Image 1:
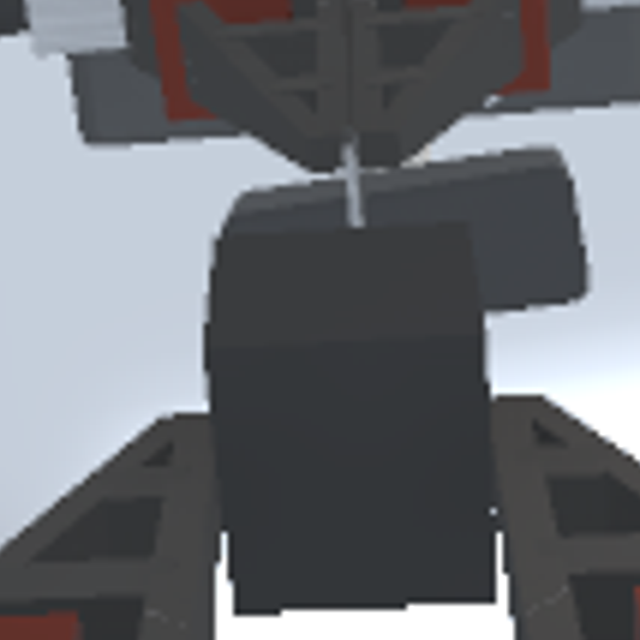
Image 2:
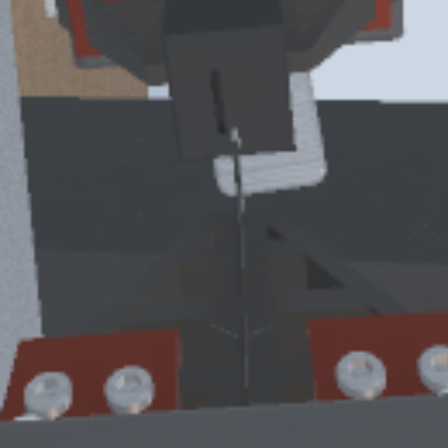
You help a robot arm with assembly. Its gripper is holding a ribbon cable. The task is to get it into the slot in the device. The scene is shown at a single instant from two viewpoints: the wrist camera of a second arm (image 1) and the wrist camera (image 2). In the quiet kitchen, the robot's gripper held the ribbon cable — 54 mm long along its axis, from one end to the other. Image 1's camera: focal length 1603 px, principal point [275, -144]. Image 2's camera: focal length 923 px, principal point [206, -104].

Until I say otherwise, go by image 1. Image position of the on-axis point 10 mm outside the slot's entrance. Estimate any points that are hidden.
[322, 272]
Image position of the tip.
[355, 222]
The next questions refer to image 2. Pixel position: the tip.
[238, 165]
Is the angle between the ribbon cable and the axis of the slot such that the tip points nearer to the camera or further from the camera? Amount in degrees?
further, 8°
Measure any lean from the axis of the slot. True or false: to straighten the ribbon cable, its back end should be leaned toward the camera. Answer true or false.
false
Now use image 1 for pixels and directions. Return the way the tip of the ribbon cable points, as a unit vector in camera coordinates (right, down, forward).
[-0.05, 0.20, -0.98]
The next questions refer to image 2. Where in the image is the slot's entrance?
[218, 104]
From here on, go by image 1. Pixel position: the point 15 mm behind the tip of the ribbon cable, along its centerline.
[354, 161]
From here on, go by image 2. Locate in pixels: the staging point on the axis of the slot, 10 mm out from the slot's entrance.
[218, 137]
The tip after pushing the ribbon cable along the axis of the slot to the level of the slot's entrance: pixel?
[236, 102]
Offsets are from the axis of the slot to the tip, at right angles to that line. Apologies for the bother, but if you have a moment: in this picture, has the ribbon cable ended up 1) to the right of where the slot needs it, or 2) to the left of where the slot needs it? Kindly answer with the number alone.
1
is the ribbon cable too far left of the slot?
no
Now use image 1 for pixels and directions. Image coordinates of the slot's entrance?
[323, 340]
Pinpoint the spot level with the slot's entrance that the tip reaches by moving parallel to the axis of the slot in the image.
[360, 338]
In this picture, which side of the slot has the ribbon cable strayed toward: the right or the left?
It has strayed toward the right.
